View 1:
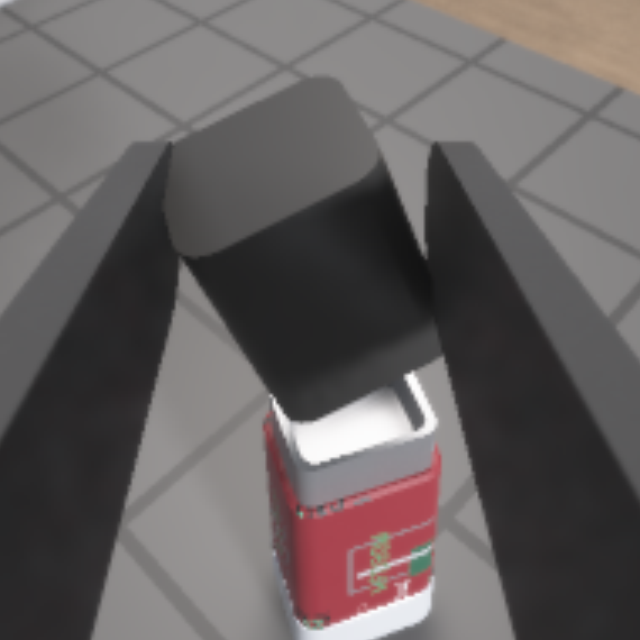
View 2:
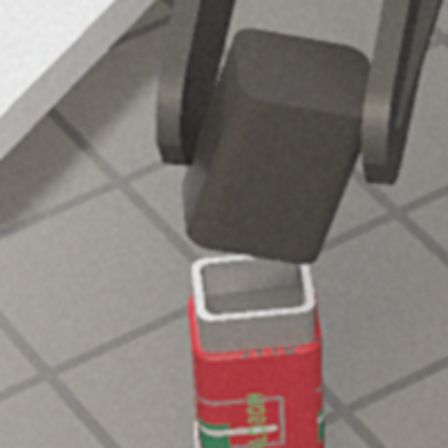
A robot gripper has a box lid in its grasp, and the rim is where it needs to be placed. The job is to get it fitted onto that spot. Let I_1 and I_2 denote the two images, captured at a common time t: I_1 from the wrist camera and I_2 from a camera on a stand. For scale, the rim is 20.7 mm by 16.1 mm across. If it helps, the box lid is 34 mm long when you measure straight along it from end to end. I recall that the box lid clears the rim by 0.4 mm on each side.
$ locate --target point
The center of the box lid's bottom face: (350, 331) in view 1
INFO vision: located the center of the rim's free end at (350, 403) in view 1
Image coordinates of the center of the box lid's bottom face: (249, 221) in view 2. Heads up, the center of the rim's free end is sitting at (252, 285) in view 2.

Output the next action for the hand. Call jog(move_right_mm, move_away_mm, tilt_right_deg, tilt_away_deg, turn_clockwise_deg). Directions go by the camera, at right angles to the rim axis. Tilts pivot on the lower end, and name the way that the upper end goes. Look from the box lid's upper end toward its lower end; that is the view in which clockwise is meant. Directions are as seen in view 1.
jog(-0.1, 0.0, 17, 6, -1)
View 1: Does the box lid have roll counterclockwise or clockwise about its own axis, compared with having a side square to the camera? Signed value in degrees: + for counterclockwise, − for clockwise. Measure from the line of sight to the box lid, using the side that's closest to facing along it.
-2.9
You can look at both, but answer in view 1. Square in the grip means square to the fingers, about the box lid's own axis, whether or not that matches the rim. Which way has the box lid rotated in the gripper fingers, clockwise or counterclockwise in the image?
Counterclockwise
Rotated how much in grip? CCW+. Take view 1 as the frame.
+18.1°
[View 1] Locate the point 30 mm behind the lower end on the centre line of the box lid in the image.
(273, 181)
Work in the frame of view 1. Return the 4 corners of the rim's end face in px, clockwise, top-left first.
(264, 378), (395, 339), (441, 429), (298, 476)
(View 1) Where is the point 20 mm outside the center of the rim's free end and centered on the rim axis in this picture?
(350, 304)
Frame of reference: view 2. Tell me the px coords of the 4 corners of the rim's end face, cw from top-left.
(191, 260), (305, 249), (315, 310), (198, 321)
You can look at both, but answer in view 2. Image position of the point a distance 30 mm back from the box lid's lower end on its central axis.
(299, 89)
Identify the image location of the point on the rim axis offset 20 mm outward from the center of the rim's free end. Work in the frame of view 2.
(248, 200)
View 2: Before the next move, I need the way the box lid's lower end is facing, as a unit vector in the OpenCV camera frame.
[-0.24, 0.72, 0.65]
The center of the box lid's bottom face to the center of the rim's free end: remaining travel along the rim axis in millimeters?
15 mm
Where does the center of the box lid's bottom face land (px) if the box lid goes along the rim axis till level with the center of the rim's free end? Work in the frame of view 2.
(252, 284)
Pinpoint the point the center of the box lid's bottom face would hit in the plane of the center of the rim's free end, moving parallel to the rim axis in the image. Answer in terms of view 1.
(351, 403)
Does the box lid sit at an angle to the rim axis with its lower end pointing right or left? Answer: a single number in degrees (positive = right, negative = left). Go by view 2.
-18.1
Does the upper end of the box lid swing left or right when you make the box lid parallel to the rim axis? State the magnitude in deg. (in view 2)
Left, 18.1 degrees
